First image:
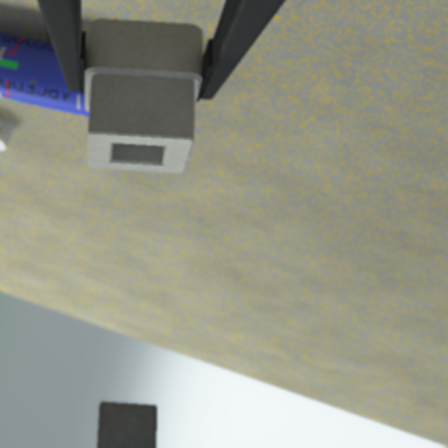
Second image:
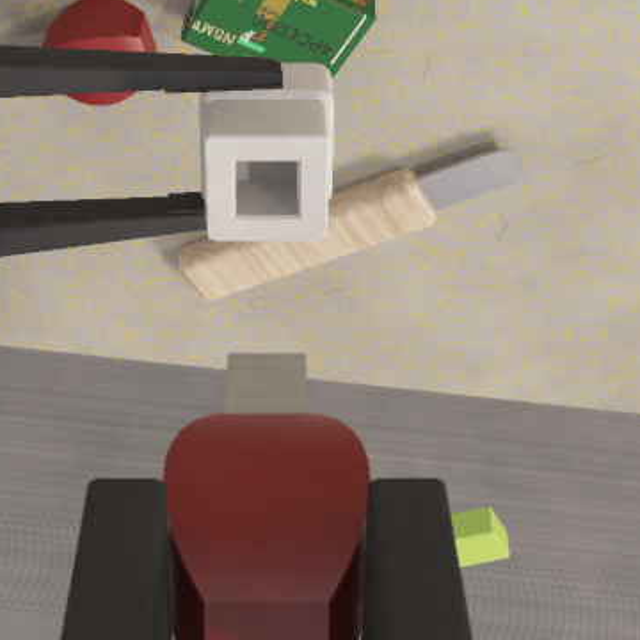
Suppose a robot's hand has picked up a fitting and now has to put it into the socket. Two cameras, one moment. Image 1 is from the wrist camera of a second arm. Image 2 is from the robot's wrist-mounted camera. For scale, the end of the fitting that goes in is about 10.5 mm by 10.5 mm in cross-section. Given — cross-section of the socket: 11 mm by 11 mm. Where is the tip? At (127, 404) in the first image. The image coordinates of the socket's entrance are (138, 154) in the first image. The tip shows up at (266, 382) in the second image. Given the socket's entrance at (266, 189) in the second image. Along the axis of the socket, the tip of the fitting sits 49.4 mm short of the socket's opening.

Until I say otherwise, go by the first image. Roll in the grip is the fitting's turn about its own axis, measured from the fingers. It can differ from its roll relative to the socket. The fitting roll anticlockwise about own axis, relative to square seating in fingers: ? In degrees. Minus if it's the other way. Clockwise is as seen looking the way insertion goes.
0
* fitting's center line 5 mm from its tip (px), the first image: (126, 433)
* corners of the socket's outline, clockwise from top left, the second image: (234, 162), (298, 162), (298, 216), (235, 216)
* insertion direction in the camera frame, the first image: [0.06, -0.91, 0.41]
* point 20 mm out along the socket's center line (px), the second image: (266, 256)
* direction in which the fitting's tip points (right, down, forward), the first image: [0.06, -0.91, 0.41]
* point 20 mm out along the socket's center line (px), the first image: (134, 248)
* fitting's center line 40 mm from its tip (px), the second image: (266, 637)
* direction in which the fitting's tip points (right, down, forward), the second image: [0.00, -0.39, 0.92]
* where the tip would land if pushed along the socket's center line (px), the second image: (266, 189)
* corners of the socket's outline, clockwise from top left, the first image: (112, 143), (166, 147), (162, 165), (111, 161)
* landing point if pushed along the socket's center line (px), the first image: (138, 154)
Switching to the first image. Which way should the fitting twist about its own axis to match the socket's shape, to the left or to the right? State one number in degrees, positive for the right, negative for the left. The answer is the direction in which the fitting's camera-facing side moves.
0
